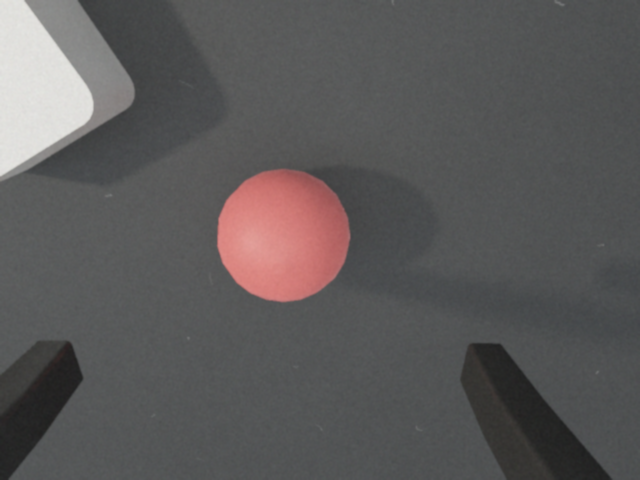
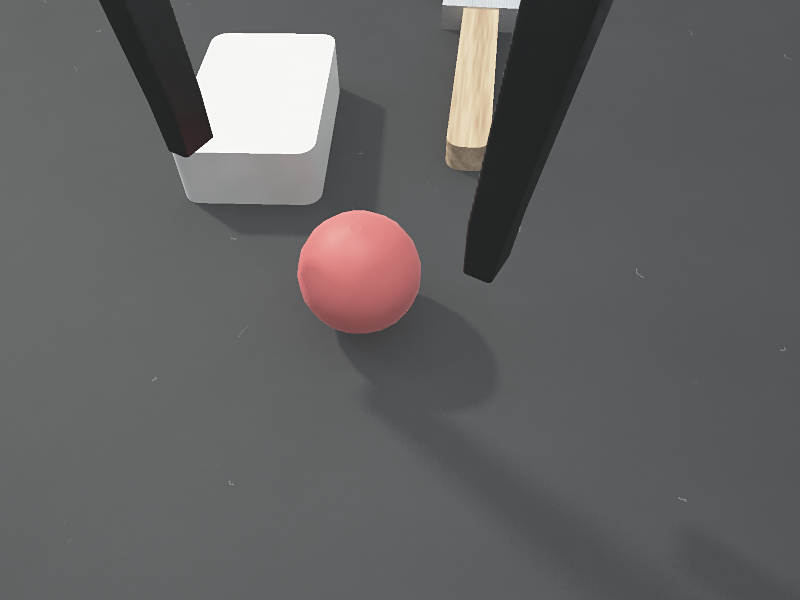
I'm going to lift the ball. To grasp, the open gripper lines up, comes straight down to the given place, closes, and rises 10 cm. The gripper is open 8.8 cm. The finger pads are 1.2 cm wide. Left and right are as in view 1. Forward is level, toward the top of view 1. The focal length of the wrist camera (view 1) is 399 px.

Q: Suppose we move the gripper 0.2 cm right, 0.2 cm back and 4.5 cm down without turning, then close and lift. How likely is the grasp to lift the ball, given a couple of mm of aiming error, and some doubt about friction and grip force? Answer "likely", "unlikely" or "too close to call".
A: too close to call
